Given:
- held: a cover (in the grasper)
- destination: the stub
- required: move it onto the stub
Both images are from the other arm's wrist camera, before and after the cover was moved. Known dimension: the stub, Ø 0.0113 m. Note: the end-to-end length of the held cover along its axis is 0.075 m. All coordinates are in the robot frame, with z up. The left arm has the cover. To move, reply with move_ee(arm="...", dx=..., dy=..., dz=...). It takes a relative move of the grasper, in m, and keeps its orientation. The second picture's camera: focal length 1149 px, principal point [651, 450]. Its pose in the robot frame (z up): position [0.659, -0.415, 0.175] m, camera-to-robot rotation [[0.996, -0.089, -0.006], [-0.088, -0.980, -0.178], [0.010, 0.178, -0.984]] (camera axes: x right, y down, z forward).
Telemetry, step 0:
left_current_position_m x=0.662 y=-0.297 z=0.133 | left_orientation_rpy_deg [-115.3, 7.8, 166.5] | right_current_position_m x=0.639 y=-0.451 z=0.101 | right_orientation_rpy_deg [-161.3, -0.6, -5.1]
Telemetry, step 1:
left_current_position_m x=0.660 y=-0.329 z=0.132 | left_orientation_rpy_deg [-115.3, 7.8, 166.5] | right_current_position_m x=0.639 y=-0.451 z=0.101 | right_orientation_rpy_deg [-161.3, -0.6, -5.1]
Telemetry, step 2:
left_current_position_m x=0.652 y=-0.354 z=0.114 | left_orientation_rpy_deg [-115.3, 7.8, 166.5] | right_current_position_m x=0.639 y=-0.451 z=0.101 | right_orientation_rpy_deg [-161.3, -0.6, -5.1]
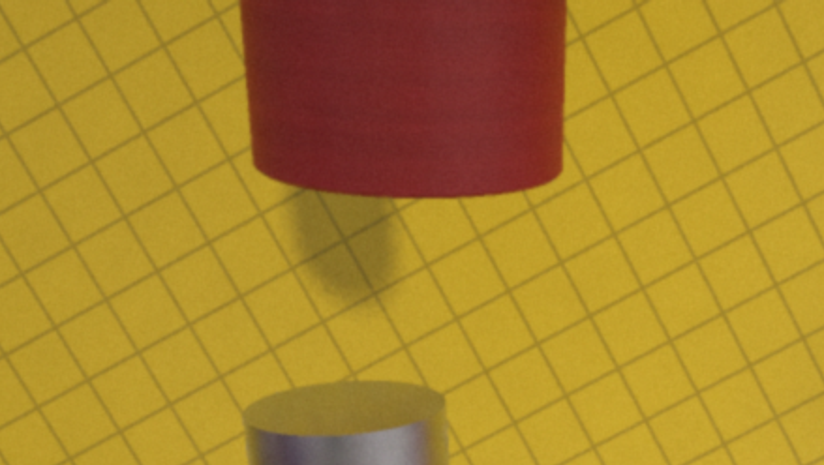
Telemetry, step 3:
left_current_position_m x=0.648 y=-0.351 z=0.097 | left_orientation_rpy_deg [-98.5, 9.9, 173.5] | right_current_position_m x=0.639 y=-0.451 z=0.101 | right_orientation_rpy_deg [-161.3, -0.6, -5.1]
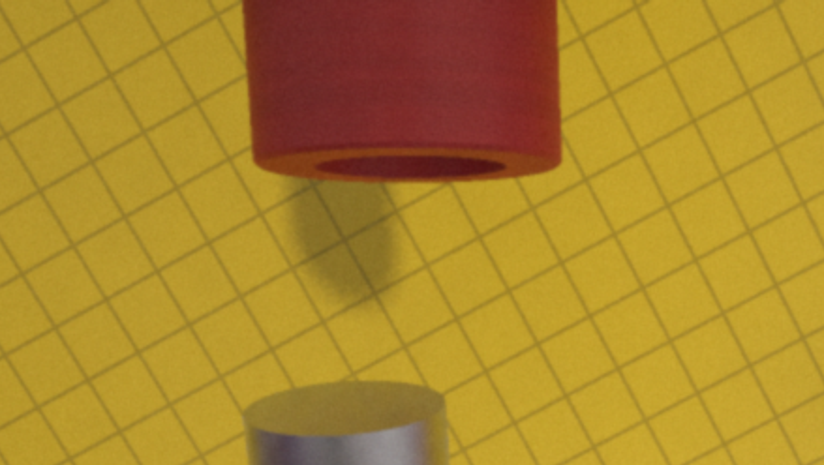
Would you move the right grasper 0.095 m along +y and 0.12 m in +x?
move_ee(arm="right", dx=0.120, dy=0.095, dz=0.000)

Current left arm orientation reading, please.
[-98.5, 9.9, 173.5]
